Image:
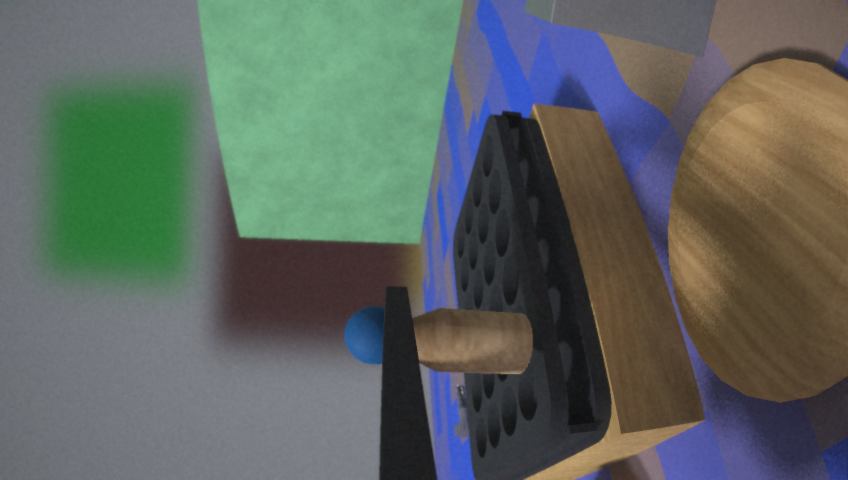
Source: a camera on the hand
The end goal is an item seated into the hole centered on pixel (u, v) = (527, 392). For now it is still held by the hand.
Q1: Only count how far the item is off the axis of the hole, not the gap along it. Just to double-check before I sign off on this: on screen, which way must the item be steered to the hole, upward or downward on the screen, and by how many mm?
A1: Downward, 18 mm
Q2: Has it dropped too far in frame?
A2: No
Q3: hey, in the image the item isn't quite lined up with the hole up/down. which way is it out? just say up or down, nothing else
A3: up
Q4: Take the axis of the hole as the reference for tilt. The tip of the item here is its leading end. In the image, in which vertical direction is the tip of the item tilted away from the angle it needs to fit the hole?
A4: Down
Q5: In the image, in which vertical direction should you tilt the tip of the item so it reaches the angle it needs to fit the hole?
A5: Up
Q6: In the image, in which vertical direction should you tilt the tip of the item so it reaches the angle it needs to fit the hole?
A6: Up
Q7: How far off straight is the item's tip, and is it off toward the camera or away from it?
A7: 5°, away from the camera
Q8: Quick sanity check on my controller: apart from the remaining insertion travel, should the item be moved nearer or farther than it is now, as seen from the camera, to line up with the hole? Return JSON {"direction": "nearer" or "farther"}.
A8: {"direction": "farther"}
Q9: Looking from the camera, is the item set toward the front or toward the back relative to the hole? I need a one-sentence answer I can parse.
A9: It is set toward the front.
